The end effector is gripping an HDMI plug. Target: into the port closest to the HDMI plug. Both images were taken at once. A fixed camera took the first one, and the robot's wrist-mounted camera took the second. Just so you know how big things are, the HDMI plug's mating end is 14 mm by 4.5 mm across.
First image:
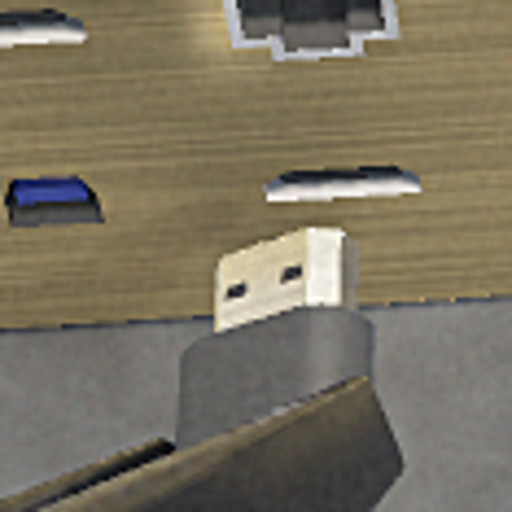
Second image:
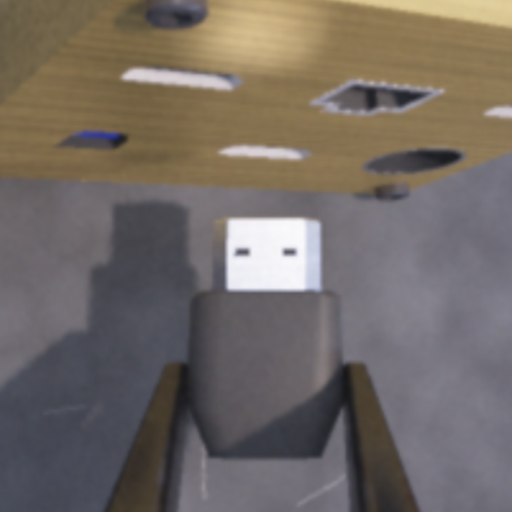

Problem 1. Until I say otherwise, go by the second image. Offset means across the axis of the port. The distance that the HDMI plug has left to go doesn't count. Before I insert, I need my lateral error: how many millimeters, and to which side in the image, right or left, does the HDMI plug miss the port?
1 mm, left
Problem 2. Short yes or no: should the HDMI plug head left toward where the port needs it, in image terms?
No
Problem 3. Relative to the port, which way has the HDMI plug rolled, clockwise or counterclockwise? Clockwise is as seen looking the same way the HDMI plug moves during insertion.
counterclockwise
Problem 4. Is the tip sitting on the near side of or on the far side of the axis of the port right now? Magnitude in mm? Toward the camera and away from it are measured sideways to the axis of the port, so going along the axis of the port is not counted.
8 mm to the near side
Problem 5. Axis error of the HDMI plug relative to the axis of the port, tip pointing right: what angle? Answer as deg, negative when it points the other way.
5
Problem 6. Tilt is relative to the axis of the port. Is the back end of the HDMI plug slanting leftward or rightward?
It slants leftward.
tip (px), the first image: (281, 251)
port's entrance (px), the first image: (342, 182)
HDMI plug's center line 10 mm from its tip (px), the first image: (277, 349)
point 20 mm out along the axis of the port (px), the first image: (349, 368)
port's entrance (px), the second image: (269, 152)
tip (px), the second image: (266, 221)
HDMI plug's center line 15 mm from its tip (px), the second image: (265, 344)
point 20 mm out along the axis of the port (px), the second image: (281, 298)
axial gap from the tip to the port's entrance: 11 mm
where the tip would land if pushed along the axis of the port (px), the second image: (260, 138)
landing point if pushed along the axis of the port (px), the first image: (278, 148)
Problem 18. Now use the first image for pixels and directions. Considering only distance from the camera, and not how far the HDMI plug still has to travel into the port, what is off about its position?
It is too close to the camera
